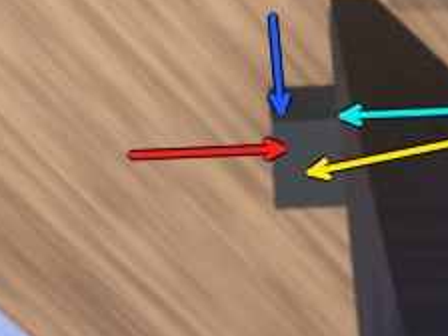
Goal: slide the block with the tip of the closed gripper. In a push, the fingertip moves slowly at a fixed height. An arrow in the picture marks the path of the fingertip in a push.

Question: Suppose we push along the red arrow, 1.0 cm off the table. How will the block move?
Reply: It slides along with almost no turn.

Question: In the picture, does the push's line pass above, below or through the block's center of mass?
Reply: Through it

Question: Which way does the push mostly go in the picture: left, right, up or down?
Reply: right

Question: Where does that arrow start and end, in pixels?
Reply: From (131, 155) to (282, 148)
